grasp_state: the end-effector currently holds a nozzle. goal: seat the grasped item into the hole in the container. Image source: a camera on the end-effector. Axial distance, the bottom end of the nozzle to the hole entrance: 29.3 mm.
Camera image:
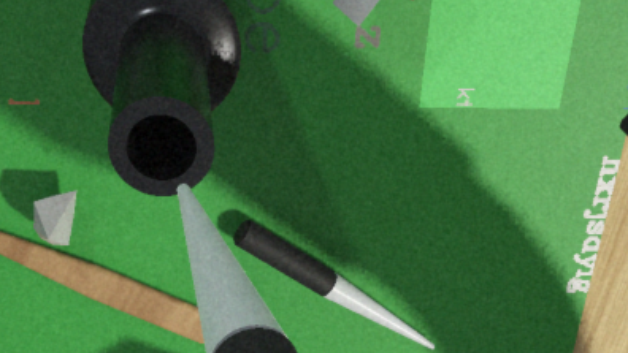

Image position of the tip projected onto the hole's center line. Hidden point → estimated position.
(160, 220)
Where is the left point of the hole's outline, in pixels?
(126, 147)
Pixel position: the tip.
(183, 189)
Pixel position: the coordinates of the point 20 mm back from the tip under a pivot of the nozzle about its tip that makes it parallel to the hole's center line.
(185, 251)
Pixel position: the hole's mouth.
(161, 148)
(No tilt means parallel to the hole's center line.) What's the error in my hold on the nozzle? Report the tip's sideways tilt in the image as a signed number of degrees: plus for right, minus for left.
-8°
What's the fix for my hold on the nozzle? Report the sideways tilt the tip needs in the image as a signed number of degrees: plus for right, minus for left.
8°
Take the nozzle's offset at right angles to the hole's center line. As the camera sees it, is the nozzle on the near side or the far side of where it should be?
the near side
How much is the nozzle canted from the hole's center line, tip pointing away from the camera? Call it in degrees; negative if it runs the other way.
3
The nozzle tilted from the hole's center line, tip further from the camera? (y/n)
yes
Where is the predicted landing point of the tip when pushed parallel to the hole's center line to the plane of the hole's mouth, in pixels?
(181, 120)
